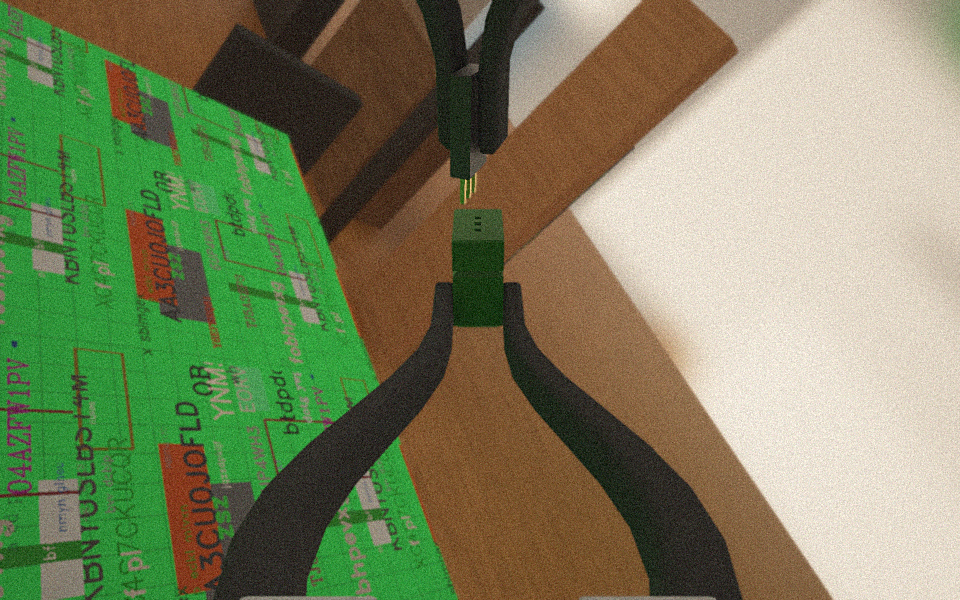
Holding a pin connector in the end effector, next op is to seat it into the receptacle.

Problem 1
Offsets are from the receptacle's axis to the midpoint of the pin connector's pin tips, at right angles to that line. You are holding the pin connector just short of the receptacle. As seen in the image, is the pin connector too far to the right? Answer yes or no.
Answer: No
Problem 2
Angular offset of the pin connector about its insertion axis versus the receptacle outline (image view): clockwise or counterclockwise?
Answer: clockwise
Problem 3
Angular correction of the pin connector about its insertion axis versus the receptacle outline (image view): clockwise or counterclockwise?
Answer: counterclockwise
